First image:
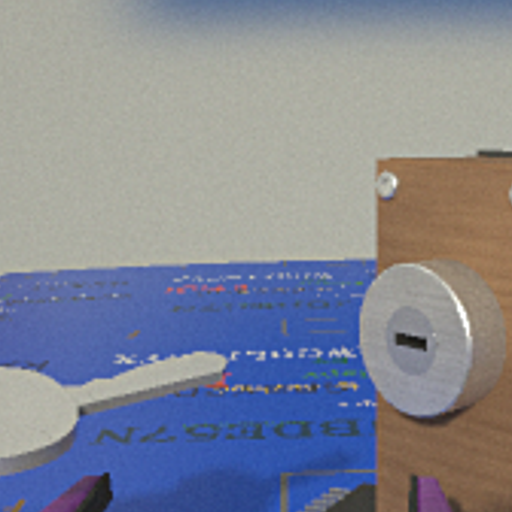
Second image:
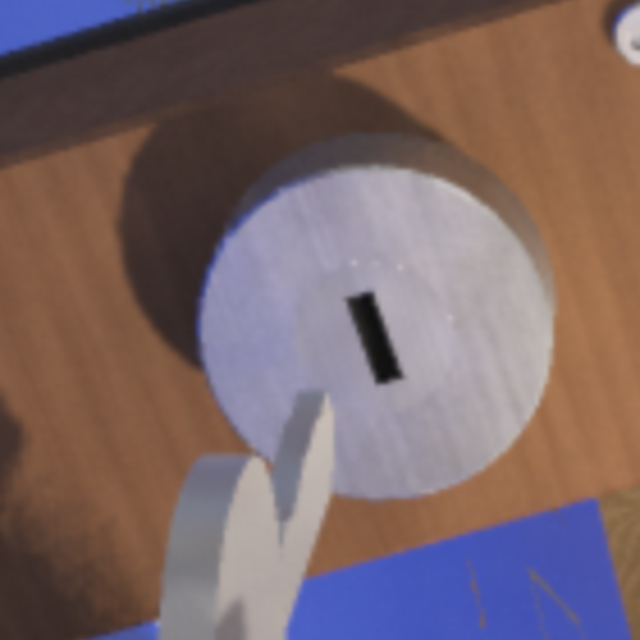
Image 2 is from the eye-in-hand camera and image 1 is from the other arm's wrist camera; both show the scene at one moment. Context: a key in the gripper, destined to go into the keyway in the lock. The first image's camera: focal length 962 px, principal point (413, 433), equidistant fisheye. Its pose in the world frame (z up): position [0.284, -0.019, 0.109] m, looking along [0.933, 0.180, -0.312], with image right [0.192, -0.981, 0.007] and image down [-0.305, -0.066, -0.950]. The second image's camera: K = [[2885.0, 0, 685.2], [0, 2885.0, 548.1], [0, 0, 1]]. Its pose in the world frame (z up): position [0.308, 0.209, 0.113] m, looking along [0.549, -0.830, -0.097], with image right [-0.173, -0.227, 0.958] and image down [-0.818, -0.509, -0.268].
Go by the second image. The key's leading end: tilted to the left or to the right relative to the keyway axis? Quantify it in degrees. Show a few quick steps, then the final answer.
Leading end at (319, 426)
30 mm back along its center line: (259, 590)
If it were straight, that would be at (274, 599)
The difference has a component of 16.3 px to the left
At about 15.8 px/mm, that's 16.3 / 15.8 = 1.0 mm
Its rear end leans asin(1.0 / 30) = 2° that way, so its leading end points to the right
Answer: Right, 2°
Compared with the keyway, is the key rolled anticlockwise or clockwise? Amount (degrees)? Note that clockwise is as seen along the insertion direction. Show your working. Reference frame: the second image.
Across its leading end, its midline runs from (304, 426) to (333, 426)
Matched to the keyway, that would run from (305, 430) to (332, 423)
So it's rolled about 17° clockwise
Answer: Clockwise, 17°
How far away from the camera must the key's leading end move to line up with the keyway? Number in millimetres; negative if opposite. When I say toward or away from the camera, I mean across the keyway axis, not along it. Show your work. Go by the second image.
The second image: leading end at (319, 426), keyway at (374, 338)
The first image: leading end at (223, 362), keyway at (410, 341)
Let g be the gap along the axis, d the offset away from the second image's camera, and s the offset to the right in the second image
s ≈ -2.6 mm
In the second image it looks 7.2 mm out along the axis: 0.35 g + 0.94 d + 0.01 s = 7.2
In the first image it looks 32.7 mm out along the axis: 0.72 g - 0.45 d - 0.53 s = 32.7
Solving: g = 39.2 mm, d = -6.9 mm
Answer: +6.9
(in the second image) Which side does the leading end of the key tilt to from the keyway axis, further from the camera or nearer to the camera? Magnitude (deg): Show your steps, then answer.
Leading end at (319, 426)
30 mm back along its center line: (259, 590)
If it were straight, that would be at (274, 599)
The difference has a component of 4.4 px nearer to the camera
At about 14.12 px/mm, that's 4.4 / 14.12 = 0.3 mm
Its rear end leans asin(0.3 / 30) = 1° that way, so its leading end points further from the camera
Answer: Further, 1°
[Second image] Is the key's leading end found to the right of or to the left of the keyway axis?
Left
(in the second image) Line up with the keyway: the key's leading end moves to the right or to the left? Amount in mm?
Right, 2.6 mm
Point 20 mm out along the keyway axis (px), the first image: (333, 358)
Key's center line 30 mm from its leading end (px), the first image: (68, 399)
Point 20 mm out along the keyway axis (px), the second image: (355, 422)
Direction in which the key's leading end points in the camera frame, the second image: [0.01, -0.39, 0.92]
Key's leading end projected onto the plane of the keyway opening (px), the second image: (362, 258)
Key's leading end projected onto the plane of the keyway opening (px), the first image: (385, 329)
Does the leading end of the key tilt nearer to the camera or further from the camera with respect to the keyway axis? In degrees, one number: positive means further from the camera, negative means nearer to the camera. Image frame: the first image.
-2
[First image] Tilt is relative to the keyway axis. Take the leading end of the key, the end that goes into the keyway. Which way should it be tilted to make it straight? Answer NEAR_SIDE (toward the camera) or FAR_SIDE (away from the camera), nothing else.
FAR_SIDE
